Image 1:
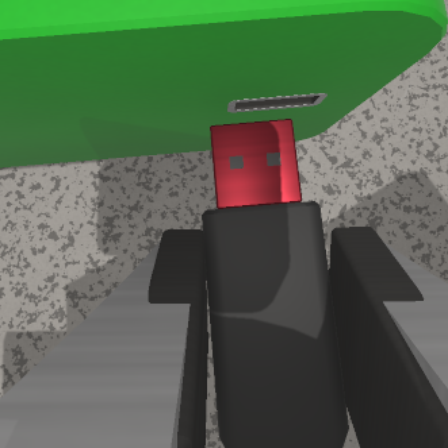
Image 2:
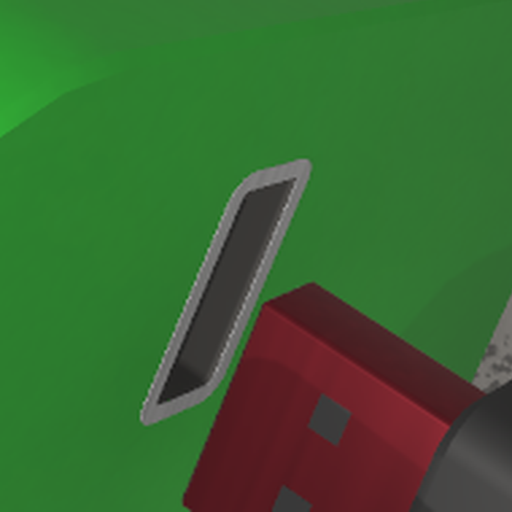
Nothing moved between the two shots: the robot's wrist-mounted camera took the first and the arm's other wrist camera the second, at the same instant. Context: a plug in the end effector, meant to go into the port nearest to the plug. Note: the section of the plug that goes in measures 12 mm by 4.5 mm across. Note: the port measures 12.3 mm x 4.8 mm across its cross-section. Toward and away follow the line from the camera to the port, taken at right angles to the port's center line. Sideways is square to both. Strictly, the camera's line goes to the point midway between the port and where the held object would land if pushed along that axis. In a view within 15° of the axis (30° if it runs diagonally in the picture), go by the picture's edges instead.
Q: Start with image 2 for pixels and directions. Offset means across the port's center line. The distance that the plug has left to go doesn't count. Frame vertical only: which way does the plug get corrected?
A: Toward the top
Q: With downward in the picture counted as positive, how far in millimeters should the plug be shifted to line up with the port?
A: -3 mm
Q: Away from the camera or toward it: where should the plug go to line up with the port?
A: Toward it
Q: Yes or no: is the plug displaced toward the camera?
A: No
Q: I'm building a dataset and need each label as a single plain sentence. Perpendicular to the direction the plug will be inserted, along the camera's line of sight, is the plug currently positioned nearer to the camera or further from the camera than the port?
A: It is positioned further from the camera.
